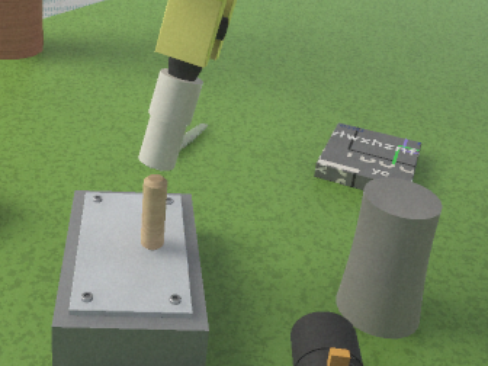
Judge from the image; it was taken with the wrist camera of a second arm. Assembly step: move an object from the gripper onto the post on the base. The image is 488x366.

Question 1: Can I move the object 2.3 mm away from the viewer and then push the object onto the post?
Not yet. That move goes the wrong way. Tilt the object's back end 12 degrees to the left and 9 degrees toward the viewer, pivoting on its lower end. Shift the object 2.3 mm toward the viewer. Then slide it straight on.

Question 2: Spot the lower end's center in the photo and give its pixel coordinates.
(156, 162)

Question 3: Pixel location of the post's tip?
(155, 178)

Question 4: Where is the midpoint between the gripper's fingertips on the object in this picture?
(187, 55)

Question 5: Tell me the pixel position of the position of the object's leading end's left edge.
(138, 157)

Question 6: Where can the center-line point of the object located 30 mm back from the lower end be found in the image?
(179, 85)

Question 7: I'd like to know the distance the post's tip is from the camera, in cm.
23.5 cm

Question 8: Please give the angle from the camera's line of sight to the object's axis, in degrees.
69 degrees

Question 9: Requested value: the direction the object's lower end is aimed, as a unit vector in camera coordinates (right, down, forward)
[-0.26, 0.94, 0.22]

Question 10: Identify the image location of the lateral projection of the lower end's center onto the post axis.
(156, 166)

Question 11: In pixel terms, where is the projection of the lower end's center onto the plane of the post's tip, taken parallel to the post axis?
(155, 174)
